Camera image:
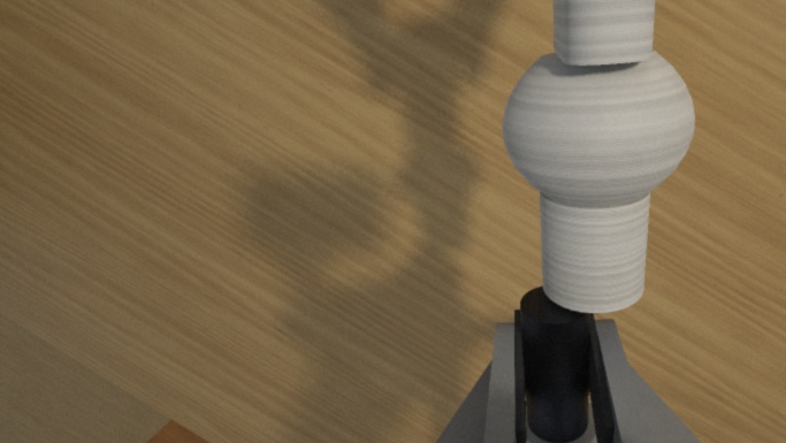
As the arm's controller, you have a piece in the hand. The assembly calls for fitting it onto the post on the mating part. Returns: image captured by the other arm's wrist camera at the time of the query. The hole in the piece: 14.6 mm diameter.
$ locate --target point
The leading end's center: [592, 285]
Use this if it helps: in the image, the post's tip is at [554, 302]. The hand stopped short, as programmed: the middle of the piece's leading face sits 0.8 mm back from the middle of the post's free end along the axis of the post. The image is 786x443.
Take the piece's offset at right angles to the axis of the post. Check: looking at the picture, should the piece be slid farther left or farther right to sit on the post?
Farther left
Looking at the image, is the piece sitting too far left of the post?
No
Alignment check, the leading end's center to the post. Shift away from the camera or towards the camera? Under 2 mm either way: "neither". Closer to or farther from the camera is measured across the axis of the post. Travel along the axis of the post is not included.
Towards
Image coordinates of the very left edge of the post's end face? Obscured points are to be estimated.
[520, 302]
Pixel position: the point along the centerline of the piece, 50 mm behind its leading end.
[596, 31]
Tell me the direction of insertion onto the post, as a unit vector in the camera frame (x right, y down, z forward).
[0.07, 0.90, 0.43]
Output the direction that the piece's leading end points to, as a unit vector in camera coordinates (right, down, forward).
[0.07, 0.90, 0.43]
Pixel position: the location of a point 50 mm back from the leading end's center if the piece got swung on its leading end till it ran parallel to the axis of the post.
[596, 31]
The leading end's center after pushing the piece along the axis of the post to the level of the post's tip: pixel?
[592, 288]
